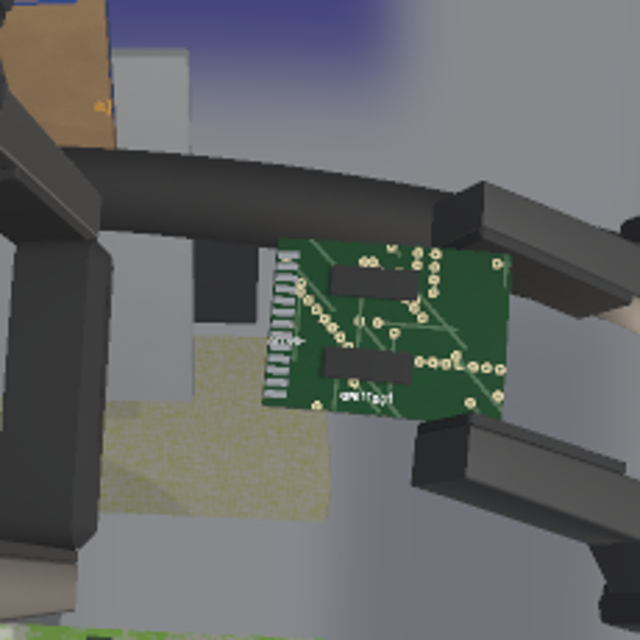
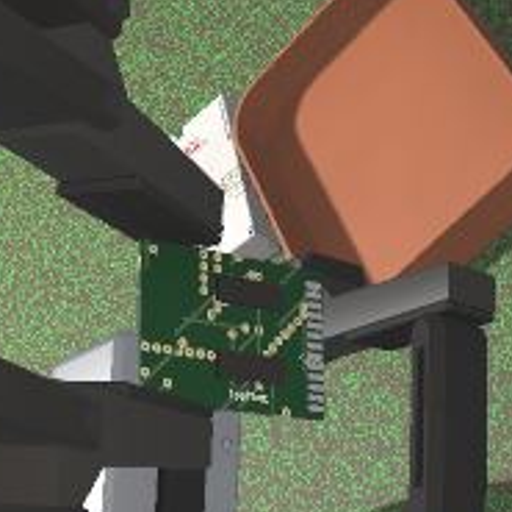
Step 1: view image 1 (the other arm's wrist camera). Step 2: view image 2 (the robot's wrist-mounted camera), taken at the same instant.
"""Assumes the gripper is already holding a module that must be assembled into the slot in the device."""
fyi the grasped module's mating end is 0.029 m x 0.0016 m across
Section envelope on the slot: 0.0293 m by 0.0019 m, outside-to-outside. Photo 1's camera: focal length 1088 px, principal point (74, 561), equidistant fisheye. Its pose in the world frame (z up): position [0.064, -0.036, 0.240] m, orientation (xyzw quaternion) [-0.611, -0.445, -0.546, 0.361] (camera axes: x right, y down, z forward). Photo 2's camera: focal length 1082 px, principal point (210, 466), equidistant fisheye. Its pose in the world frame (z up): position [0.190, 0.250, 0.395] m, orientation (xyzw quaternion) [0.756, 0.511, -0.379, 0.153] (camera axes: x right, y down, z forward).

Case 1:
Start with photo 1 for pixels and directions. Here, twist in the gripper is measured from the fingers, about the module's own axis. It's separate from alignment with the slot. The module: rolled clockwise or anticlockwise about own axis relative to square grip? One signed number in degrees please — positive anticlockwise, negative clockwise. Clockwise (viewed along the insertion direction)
+6
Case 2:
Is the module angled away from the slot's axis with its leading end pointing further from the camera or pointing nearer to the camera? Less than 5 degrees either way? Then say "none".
none
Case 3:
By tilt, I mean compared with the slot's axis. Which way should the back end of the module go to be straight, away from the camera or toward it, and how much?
Away from the camera, 4 degrees.
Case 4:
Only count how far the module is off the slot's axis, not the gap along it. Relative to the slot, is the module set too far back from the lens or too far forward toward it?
Too far back from the lens, 3.0 mm.
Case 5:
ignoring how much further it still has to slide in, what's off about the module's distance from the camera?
it's too far
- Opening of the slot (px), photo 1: (103, 369)
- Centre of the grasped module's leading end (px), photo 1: (270, 321)
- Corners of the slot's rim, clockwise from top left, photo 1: (107, 286), (110, 289), (100, 455), (97, 453)
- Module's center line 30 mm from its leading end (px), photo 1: (449, 335)
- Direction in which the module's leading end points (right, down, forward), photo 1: [-0.94, -0.12, 0.33]
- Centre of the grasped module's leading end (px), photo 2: (321, 345)
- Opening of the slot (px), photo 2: (419, 416)
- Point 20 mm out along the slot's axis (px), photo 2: (348, 400)
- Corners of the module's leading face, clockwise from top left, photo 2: (317, 274), (322, 272), (325, 420), (320, 421)
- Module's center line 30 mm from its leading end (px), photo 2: (186, 325)
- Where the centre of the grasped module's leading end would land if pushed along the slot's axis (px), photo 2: (423, 372)
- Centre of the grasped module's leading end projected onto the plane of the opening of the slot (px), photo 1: (108, 319)
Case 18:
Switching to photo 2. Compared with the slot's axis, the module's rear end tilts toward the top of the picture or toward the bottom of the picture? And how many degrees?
Down, 4 degrees
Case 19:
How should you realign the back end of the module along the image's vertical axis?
Tilt it up
